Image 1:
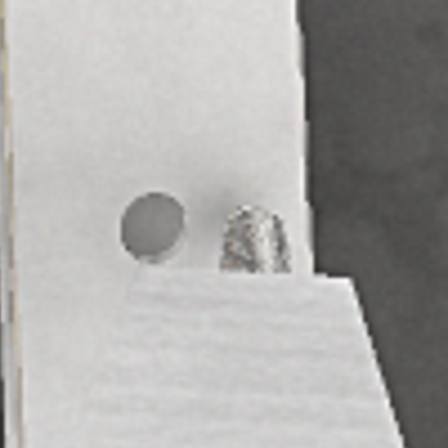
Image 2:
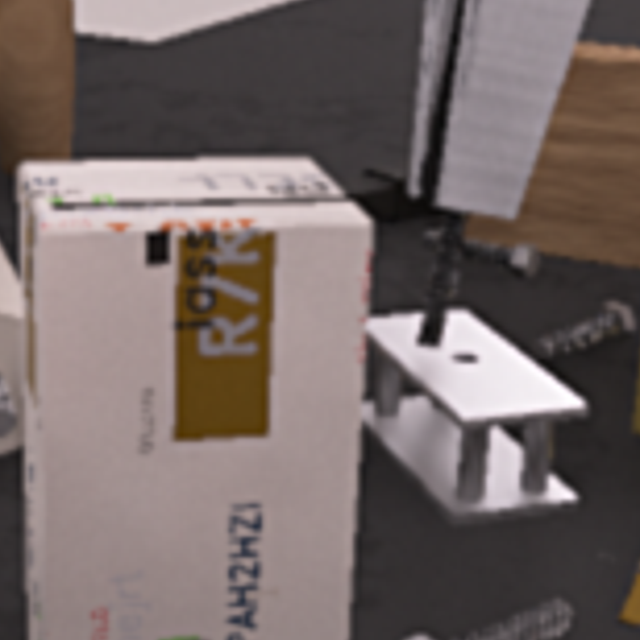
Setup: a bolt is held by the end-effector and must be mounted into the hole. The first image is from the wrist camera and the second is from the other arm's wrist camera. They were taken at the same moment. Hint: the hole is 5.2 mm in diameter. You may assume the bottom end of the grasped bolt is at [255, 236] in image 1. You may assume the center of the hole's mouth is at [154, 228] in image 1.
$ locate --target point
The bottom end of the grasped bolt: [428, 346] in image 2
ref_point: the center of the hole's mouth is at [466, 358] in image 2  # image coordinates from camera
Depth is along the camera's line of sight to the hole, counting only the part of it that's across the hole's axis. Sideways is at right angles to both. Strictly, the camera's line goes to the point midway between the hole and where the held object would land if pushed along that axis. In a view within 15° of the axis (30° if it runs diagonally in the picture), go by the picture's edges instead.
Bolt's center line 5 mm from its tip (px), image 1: [253, 265]
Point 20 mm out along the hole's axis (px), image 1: [197, 310]
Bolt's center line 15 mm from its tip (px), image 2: [445, 263]
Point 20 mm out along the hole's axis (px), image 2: [475, 250]
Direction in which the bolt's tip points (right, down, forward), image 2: [-0.19, 0.97, 0.15]
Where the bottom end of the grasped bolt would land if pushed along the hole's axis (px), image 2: [427, 360]
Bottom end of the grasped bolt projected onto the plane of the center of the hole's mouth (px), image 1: [248, 226]
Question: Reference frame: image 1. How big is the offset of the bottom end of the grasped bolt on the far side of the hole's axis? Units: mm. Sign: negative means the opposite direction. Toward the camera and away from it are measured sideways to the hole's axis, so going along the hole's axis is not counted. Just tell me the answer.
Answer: 4.0
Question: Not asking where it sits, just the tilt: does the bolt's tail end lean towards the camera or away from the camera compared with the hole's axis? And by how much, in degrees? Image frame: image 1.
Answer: 1° away
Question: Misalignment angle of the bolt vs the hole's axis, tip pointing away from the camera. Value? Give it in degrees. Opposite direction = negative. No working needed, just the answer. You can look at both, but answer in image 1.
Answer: -1
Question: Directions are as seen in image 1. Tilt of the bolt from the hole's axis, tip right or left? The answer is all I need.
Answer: Right
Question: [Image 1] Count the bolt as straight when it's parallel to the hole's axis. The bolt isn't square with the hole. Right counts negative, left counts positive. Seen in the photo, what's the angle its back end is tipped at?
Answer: 15°
